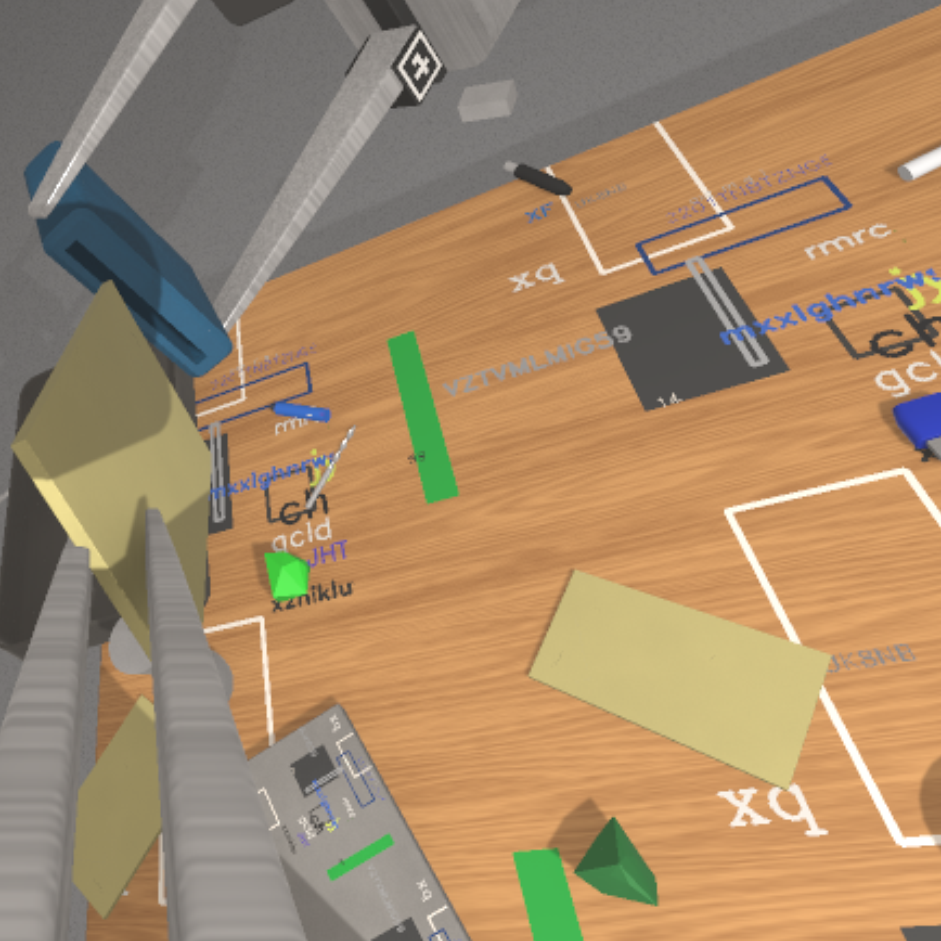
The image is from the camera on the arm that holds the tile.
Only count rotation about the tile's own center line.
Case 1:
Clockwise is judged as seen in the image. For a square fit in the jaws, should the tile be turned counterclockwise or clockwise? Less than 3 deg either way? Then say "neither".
clockwise

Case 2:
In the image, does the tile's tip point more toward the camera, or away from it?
away

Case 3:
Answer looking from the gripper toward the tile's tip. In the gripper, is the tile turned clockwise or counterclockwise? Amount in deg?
29.8 deg counterclockwise

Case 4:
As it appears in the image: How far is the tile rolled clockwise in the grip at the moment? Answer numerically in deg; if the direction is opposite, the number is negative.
-29.8

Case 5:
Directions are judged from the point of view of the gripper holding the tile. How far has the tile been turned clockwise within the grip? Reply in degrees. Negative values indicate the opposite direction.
-29.8
